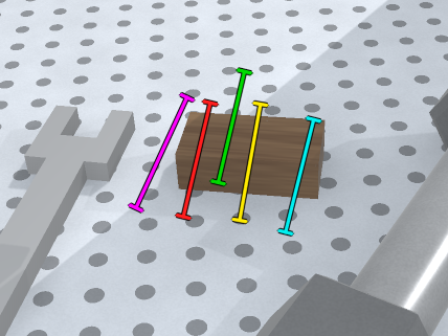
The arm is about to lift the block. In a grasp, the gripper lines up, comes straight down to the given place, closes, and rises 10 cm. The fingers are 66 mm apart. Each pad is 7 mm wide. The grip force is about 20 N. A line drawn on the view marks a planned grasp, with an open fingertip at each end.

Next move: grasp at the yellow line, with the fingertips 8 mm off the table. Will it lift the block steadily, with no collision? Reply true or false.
true
